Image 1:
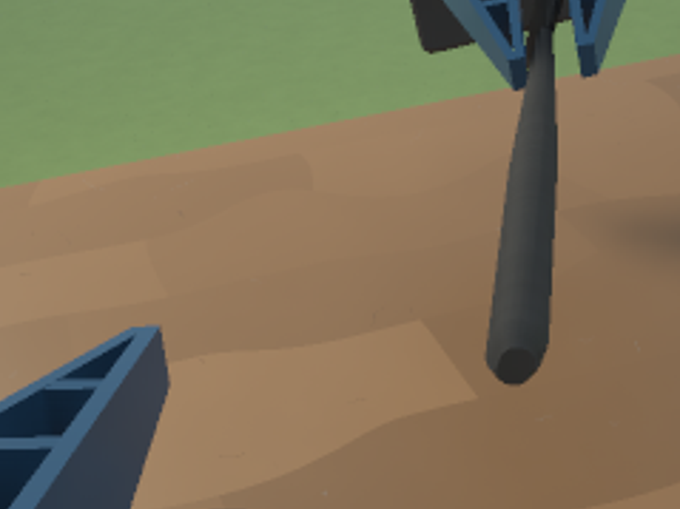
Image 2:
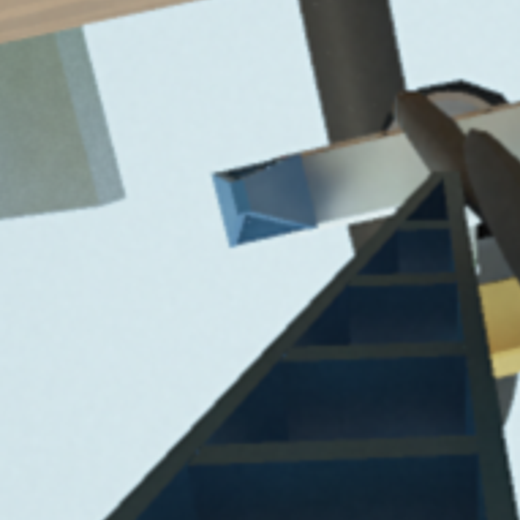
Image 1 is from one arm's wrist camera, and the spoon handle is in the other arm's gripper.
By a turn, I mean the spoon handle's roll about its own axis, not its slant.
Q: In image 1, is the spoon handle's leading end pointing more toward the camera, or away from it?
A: toward
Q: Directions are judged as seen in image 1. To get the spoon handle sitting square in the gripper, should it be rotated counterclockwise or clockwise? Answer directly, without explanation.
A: counterclockwise
